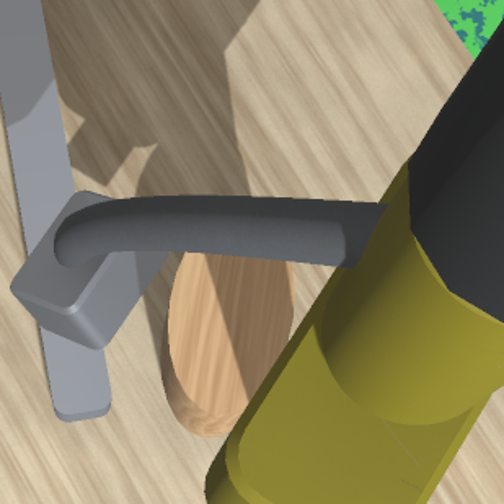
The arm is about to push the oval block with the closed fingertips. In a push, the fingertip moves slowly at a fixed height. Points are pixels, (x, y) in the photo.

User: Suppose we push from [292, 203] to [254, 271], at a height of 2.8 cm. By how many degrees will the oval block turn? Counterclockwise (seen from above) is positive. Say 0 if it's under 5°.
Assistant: 0
